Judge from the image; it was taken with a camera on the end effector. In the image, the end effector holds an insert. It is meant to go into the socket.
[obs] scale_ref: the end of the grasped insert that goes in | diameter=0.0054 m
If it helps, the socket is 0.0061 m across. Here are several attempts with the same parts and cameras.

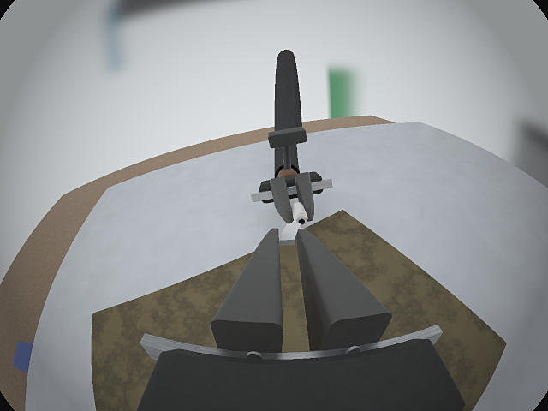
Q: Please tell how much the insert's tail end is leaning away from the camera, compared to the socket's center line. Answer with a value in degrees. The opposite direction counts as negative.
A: -4.6
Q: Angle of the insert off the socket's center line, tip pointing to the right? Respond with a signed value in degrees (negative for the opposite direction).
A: 13.8
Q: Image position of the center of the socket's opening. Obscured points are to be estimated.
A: (301, 221)
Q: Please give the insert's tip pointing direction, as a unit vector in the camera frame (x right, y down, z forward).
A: [0.26, -0.30, 0.92]

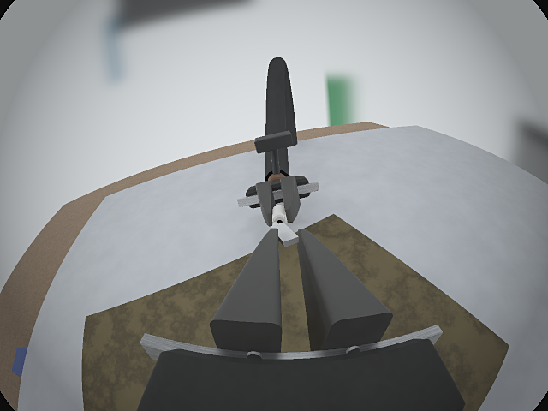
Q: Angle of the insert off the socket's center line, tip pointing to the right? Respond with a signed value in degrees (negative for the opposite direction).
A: -18.7
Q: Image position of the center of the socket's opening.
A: (279, 223)
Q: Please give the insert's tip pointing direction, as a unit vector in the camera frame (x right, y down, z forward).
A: [-0.31, -0.26, 0.91]

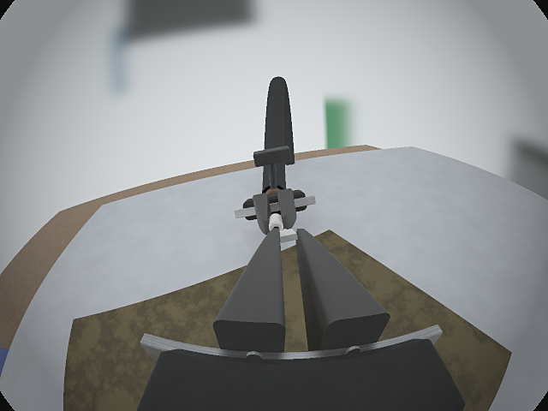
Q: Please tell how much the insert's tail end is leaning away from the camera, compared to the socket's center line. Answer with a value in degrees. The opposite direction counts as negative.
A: -9.6
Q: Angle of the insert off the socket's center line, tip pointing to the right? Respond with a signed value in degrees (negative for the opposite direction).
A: -2.1
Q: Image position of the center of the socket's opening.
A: (276, 229)
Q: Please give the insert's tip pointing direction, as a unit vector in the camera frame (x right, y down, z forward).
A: [-0.02, 0.00, 1.00]

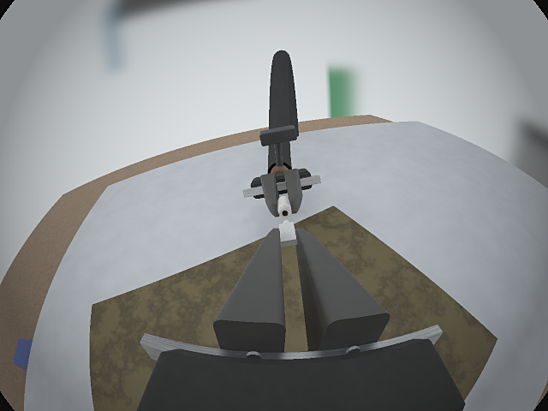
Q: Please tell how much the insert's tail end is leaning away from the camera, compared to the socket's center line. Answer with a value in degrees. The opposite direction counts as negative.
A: 0.0
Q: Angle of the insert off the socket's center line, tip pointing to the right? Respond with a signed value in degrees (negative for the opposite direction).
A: 0.0
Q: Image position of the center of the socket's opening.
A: (285, 213)
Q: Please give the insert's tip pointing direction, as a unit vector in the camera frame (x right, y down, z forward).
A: [0.01, -0.32, 0.95]

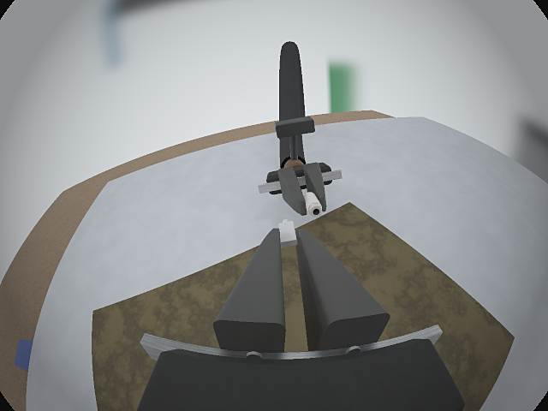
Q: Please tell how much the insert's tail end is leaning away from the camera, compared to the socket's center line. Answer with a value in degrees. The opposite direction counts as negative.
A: 1.0
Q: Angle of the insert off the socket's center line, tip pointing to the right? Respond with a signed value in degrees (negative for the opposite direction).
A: -0.5
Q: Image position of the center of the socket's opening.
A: (316, 211)
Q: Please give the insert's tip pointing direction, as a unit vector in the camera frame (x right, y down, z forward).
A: [-0.01, -0.35, 0.93]

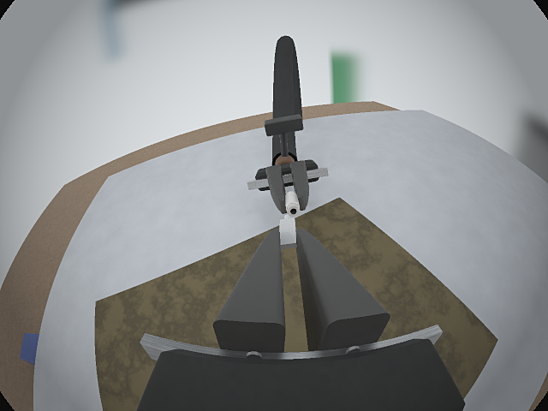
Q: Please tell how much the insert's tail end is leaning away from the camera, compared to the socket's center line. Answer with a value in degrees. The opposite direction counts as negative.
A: 8.5
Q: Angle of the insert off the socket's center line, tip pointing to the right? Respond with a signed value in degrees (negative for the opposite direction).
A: 2.4
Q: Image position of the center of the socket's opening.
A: (293, 211)
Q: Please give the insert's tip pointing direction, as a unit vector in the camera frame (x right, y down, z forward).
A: [0.03, -0.52, 0.85]

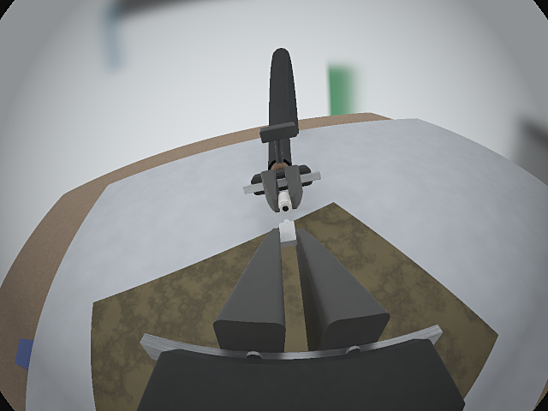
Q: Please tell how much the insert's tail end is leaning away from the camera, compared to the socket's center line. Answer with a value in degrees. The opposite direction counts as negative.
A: 1.6
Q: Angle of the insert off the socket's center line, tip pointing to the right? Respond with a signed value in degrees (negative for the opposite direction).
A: 0.7
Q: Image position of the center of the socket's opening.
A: (285, 208)
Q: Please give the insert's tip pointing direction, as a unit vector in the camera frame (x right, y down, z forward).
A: [0.02, -0.36, 0.93]

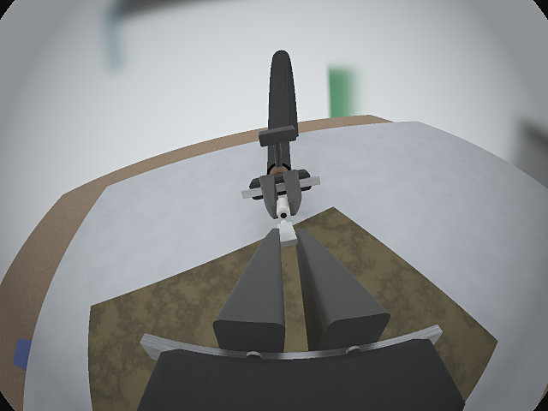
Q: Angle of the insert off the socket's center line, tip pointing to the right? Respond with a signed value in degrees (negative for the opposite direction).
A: -4.1
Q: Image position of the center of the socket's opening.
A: (283, 215)
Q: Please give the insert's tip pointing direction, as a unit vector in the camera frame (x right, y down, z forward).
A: [-0.07, -0.32, 0.95]
